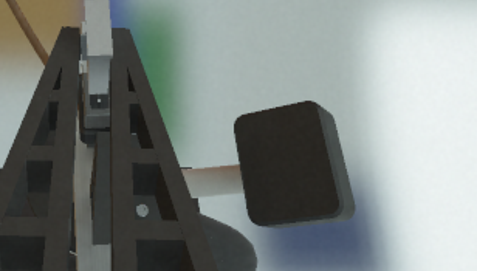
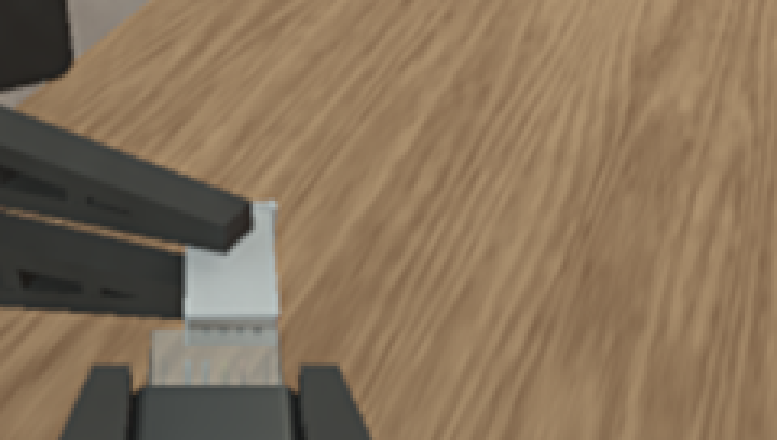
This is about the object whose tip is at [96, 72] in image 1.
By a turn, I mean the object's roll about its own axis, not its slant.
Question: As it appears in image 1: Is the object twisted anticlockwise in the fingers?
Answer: yes
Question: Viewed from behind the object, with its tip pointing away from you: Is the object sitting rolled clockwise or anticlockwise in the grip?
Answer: anticlockwise
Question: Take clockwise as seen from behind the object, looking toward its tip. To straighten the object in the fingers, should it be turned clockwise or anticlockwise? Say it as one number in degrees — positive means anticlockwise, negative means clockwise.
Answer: -4.8
